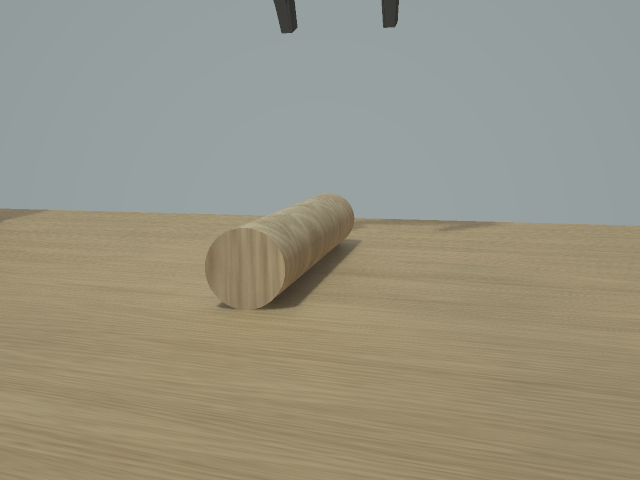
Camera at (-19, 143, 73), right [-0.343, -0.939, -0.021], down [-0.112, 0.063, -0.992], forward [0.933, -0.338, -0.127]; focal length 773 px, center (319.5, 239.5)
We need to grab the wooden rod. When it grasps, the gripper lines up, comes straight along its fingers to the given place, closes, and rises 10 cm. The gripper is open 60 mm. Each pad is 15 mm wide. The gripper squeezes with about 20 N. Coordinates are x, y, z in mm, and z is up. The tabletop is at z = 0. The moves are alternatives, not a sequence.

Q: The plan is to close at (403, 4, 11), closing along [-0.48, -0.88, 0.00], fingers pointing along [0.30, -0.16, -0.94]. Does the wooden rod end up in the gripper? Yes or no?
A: Yes

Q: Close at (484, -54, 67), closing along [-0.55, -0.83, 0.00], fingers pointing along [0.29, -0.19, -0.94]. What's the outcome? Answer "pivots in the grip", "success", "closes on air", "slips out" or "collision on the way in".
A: closes on air

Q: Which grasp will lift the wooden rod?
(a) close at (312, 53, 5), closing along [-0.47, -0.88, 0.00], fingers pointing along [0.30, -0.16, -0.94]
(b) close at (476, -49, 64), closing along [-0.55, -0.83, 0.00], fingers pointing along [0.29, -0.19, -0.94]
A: (a)

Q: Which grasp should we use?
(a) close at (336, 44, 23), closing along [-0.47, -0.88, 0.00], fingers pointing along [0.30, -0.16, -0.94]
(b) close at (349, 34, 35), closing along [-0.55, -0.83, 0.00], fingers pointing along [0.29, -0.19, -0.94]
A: (a)

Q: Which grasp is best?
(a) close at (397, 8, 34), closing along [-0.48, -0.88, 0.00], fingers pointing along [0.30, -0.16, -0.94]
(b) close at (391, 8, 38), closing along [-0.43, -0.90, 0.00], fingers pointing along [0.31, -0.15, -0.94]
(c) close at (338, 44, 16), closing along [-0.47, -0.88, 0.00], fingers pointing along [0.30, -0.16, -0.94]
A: (c)

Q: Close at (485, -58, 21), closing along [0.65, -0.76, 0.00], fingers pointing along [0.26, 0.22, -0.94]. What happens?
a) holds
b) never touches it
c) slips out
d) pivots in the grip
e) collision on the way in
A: e

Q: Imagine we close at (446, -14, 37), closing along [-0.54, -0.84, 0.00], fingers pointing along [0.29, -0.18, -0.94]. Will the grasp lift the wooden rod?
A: No
